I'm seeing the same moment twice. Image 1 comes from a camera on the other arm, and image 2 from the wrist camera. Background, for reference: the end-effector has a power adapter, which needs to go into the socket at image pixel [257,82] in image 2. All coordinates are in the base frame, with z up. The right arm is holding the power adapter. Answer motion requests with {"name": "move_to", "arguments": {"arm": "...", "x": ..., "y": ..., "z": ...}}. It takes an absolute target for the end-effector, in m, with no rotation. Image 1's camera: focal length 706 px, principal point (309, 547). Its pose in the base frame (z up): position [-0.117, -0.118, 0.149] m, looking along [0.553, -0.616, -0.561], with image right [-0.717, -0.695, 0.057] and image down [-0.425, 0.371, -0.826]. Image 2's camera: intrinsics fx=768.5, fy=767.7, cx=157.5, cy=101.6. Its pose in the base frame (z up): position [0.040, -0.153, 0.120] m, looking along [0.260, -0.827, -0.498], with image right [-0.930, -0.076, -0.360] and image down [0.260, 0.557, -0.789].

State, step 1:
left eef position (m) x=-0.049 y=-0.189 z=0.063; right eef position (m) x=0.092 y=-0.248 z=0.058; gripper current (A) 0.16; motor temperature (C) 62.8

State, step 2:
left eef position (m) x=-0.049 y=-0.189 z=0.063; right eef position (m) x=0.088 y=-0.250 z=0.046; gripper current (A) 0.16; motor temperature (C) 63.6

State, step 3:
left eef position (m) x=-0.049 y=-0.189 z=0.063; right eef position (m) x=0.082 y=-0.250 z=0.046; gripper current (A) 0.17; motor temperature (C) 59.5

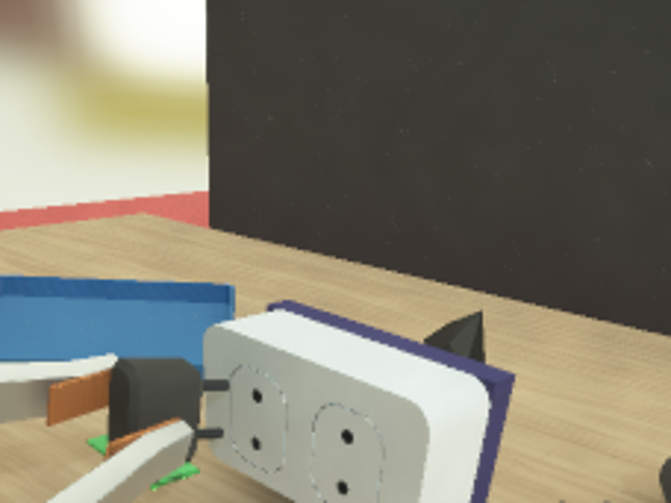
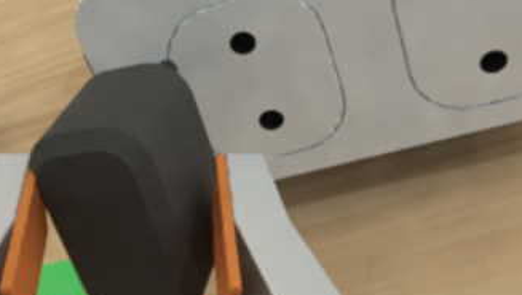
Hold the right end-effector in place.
{"name": "move_to", "arguments": {"arm": "right", "x": 0.082, "y": -0.250, "z": 0.046}}

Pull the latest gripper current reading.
0.17 A

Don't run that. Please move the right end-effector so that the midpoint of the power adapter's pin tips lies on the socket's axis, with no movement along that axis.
{"name": "move_to", "arguments": {"arm": "right", "x": 0.066, "y": -0.250, "z": 0.046}}
